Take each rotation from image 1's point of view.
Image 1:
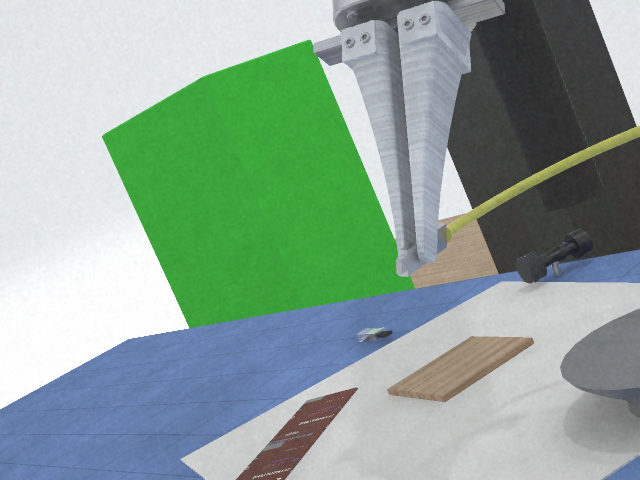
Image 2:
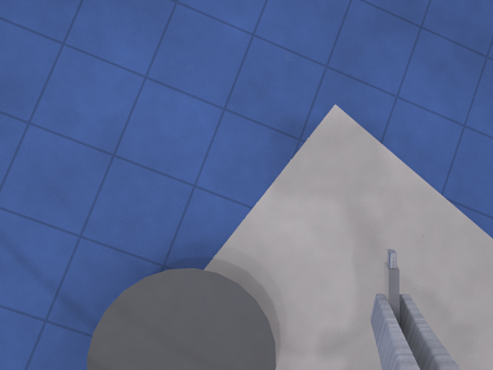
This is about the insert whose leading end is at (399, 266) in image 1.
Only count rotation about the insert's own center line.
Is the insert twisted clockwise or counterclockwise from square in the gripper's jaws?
clockwise

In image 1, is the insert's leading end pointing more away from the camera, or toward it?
toward
